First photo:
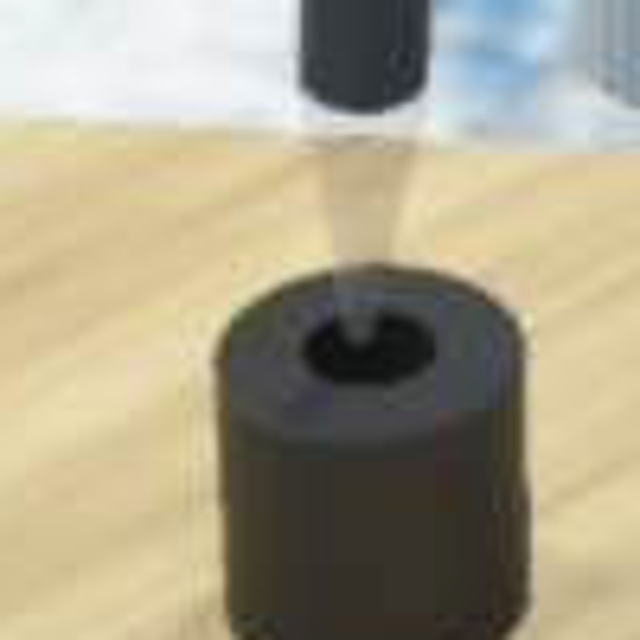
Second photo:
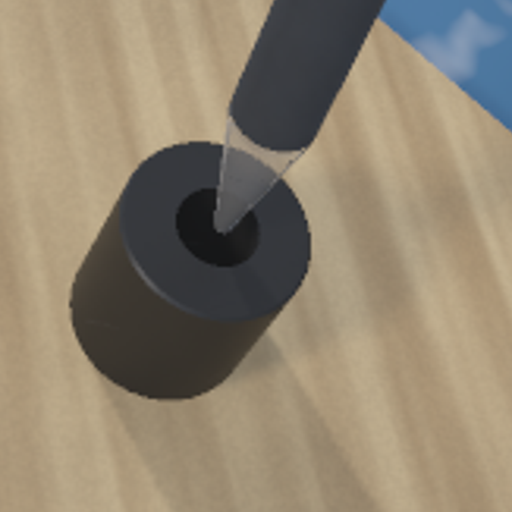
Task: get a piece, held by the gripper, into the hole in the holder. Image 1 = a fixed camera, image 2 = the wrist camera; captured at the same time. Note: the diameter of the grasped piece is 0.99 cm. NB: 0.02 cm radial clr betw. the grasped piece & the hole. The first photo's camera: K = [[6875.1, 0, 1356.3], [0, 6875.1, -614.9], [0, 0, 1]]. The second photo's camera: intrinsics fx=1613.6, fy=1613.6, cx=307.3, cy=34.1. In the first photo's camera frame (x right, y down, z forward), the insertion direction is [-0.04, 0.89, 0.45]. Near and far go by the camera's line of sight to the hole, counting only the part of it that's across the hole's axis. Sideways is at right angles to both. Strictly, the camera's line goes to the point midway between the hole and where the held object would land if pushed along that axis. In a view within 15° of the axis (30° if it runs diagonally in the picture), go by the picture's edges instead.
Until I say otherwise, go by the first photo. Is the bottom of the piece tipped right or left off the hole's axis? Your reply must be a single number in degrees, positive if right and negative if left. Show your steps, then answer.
Bottom at [360, 335]
20 mm back along its center line: [362, 100]
If it were straight, that would be at [352, 113]
The difference has a component of 10.6 px right
At about 13.55 px/mm, that's 10.6 / 13.55 = 0.8 mm
Its rear end leans asin(0.8 / 20) = 2° that way, so its bottom points left
Answer: -2
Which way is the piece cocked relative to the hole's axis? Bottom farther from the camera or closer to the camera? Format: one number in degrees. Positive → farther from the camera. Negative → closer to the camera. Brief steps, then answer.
Bottom at [360, 335]
20 mm back along its center line: [362, 100]
If it were straight, that would be at [352, 113]
The difference has a component of 13.2 px farther from the camera
At about 7.31 px/mm, that's 13.2 / 7.31 = 1.8 mm
Its rear end leans asin(1.8 / 20) = 5° that way, so its bottom points closer to the camera
Answer: -5
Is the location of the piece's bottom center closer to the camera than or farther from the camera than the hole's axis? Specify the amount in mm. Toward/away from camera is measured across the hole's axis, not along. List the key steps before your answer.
The first photo: bottom at [360, 335], hole at [369, 348]
The second photo: bottom at [222, 226], hole at [218, 227]
Let g be the gap along the axis, d the offset away from the first photo's camera, and s the offset to the right in the first photo
s ≈ -0.6 mm
In the first photo it looks 1.0 mm out along the axis: 0.82 g + 0.57 d = 1.0
In the second photo it looks 0.4 mm across the axis (right is positive): -1.0 d - 0.04 s = 0.4
Solving: g = 1.5 mm, d = -0.4 mm
Answer: Closer, 0.4 mm
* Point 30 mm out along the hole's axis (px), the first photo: [357, 13]
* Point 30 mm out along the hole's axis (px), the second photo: [310, 89]
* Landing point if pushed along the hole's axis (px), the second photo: [218, 232]
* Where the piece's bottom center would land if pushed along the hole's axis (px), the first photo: [361, 351]
